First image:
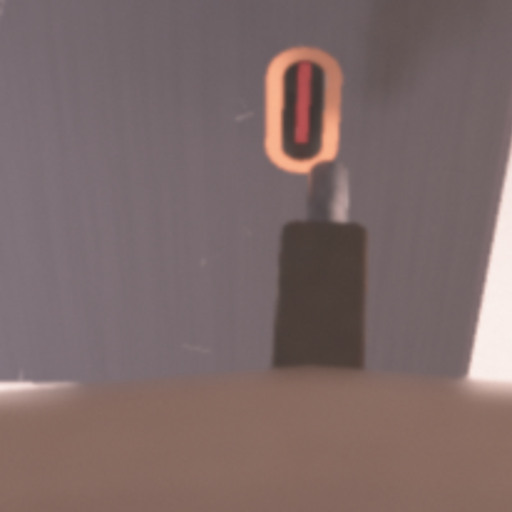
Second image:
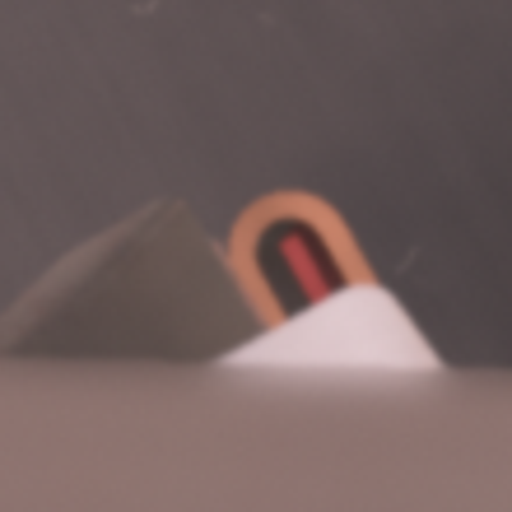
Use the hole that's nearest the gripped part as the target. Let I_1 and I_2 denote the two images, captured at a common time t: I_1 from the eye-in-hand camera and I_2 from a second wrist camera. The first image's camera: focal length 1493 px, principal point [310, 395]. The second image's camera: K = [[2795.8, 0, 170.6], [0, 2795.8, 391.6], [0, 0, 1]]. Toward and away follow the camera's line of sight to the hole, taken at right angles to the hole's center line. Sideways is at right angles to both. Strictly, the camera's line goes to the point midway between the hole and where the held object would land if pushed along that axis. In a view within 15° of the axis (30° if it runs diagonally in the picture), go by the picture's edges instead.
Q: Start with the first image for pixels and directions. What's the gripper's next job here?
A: Tilt the gripped part's tail end 2° right, pivoting on its tip. Roll it 2° clockwise, as seen from its tail end. Shift the gripped part 1.7 mm left and 2.1 mm closer to the camera. Then slide it straight in.
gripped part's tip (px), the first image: [328, 204]
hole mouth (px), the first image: [303, 112]
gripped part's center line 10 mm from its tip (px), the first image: [322, 322]
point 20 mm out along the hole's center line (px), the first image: [300, 341]
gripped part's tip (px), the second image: [236, 332]
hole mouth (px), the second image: [326, 317]
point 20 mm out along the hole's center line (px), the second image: [247, 461]
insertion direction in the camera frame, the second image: [0.18, -0.26, 0.95]
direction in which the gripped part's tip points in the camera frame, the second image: [0.16, -0.23, 0.96]
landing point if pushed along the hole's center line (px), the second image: [263, 292]
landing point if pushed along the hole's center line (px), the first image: [327, 136]

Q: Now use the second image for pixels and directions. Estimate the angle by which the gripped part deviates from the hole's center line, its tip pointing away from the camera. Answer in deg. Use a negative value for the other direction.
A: 2
